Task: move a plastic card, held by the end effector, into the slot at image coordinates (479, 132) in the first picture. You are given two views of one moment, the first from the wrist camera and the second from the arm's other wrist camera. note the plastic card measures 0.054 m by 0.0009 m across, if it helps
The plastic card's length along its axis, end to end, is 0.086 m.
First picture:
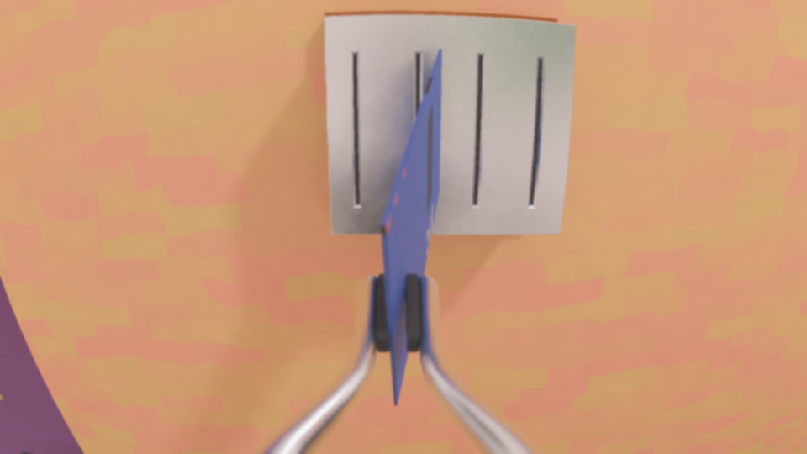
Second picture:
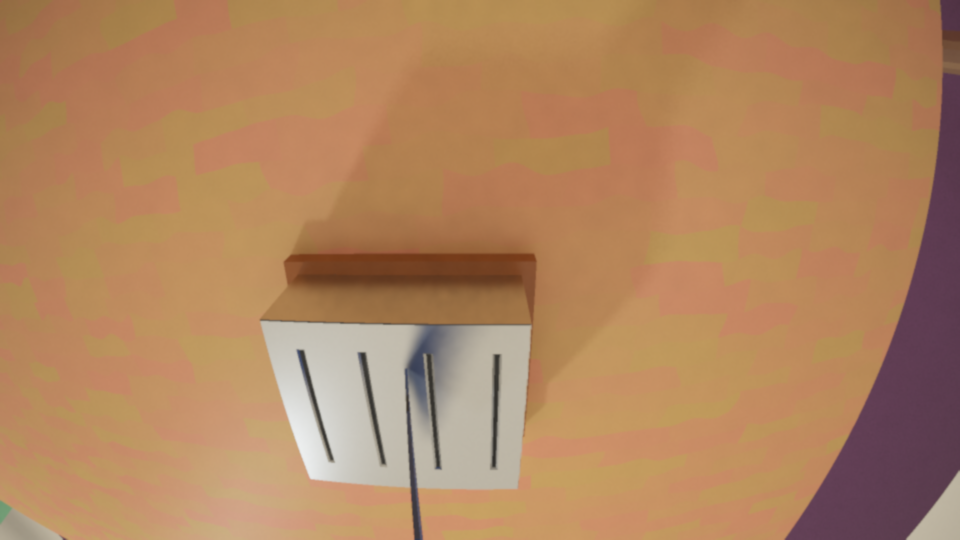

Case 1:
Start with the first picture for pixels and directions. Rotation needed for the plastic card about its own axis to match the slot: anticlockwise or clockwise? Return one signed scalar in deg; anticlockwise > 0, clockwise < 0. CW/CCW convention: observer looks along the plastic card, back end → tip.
0

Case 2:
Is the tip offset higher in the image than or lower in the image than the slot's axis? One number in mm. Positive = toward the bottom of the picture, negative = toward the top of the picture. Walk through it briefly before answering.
Tip at (439, 126), slot at (479, 132)
Gap along the axis ≈ 8.9 mm
Pushed straight in, it lands at (437, 122)
Its miss has a component of 9.0 px toward the top of the picture
Scale that way ≈ 2.8 px/mm
Offset = 9.0 / 2.8 = 3.2 mm
Answer: -3.2

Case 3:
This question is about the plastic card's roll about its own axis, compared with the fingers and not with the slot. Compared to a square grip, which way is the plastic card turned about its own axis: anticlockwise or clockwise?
Anticlockwise

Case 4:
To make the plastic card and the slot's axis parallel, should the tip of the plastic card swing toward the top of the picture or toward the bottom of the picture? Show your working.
Tip at (439, 126)
50 mm back along its center line: (418, 219)
If it were straight, that would be at (459, 156)
The difference has a component of 67.2 px toward the bottom of the picture
At about 4.12 px/mm, that's 67.2 / 4.12 = 16.3 mm
Its back end leans asin(16.3 / 50) = 19° that way, so its tip points toward the top of the picture
Answer: Down

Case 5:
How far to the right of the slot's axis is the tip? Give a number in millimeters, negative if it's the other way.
-14.9

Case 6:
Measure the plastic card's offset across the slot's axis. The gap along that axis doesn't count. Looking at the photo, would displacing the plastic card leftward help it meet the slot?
No

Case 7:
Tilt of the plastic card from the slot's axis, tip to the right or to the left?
Right

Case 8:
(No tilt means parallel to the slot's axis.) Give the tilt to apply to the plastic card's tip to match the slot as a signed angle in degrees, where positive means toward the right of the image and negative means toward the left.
-10°

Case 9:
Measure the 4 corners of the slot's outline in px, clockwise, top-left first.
(478, 57), (483, 57), (477, 204), (473, 204)

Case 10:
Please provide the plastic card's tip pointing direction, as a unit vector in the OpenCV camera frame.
[0.18, -0.62, 0.76]

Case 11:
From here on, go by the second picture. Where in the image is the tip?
(411, 442)

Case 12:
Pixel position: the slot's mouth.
(373, 416)

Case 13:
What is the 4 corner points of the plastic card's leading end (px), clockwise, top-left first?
(404, 372), (407, 372), (419, 502), (416, 502)

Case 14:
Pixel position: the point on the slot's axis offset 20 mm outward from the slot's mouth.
(361, 457)

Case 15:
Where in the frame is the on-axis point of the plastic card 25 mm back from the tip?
(414, 479)

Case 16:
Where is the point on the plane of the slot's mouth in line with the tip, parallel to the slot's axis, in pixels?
(414, 424)

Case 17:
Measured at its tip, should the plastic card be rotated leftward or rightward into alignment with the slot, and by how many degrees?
Rightward, 5°

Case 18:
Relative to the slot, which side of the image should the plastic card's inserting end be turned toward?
Right
